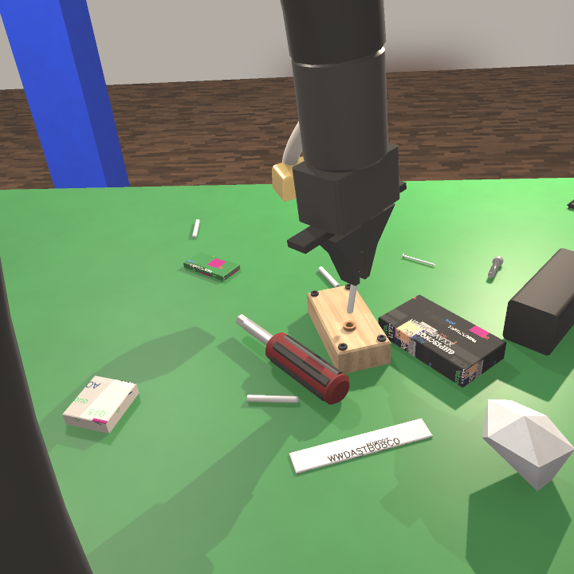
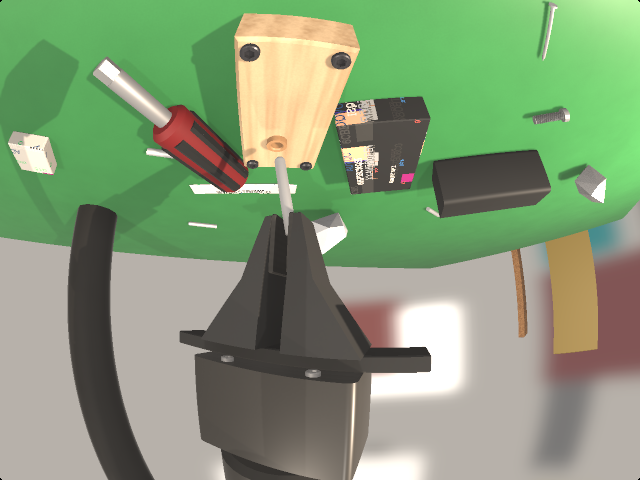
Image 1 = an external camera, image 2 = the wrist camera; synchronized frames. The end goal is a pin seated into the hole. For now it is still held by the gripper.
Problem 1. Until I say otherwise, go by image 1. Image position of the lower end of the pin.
(349, 313)
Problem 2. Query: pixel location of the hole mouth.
(349, 324)
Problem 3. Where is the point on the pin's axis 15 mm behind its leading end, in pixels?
(352, 296)
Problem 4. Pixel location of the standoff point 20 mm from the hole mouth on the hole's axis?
(349, 303)
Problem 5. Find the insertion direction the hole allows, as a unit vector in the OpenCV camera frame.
[0.07, 0.83, 0.55]
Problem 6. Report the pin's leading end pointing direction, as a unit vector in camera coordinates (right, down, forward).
[-0.07, 0.85, 0.52]
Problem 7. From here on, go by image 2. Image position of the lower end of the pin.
(279, 157)
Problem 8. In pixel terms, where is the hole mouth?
(276, 146)
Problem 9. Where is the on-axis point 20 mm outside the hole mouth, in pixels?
(275, 181)
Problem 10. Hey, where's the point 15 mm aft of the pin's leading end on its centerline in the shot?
(283, 185)
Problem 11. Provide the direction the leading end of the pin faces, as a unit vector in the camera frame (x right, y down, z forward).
[-0.19, -0.96, 0.21]
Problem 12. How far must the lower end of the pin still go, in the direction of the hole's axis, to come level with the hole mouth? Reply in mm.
9 mm
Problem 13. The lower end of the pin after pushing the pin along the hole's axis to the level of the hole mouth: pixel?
(279, 142)
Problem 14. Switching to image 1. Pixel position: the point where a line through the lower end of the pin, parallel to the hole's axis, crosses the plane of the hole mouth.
(349, 321)
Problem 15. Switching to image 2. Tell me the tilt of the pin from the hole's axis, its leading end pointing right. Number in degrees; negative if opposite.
-8
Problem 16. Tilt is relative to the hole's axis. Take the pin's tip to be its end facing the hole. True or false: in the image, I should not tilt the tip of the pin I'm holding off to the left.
True
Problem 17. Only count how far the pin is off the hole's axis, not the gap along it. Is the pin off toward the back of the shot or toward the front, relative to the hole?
Toward the front
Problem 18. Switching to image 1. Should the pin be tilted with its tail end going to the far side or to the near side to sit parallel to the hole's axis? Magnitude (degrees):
Near side, 3 degrees
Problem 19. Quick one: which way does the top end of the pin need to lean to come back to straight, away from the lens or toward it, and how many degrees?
Toward the lens, 3°
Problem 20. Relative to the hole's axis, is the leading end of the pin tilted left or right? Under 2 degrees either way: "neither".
Left
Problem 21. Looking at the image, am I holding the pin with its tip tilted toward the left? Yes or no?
Yes
